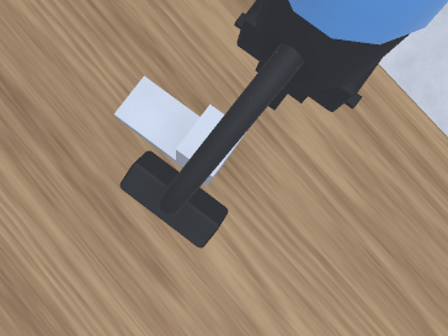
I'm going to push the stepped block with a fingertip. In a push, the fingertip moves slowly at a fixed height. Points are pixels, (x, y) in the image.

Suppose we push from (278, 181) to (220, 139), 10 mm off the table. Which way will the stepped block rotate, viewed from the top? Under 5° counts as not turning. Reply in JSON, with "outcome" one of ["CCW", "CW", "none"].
{"outcome": "CCW"}
